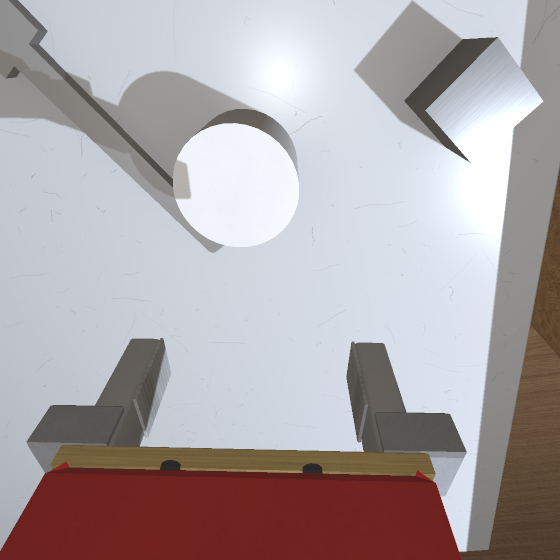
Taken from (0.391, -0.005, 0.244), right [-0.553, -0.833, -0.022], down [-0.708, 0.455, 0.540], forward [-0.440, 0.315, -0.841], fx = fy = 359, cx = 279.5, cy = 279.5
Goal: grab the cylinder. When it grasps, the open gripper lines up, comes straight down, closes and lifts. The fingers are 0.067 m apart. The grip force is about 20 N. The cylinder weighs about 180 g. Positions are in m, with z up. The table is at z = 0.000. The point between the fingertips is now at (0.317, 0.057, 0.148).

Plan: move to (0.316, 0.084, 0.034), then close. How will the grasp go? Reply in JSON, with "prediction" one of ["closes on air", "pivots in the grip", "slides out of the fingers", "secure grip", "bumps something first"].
{"prediction": "closes on air"}

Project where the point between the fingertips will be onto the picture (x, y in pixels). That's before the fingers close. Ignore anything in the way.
(238, 250)

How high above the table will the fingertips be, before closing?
0.034 m

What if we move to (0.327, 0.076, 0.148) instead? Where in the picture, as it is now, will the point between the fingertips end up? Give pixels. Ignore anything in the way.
(200, 361)

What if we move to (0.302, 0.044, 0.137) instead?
(306, 348)

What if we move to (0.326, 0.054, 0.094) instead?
(259, 263)

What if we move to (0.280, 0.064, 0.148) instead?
(295, 418)
